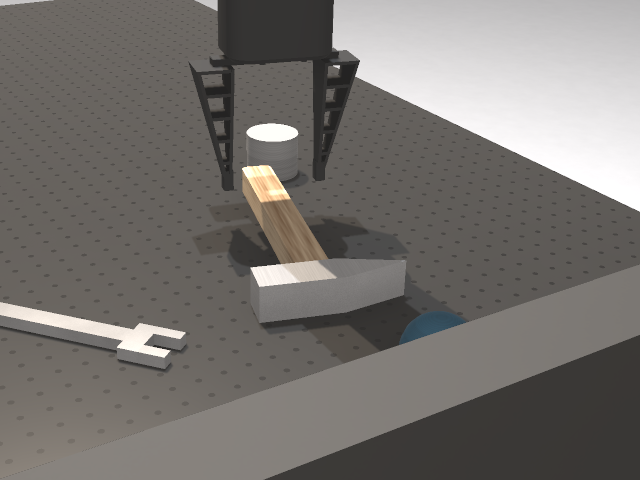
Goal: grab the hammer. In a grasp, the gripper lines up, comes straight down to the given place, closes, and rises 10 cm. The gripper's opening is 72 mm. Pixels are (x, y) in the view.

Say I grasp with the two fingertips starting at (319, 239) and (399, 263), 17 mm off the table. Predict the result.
A finger hits the hammer on the way in.
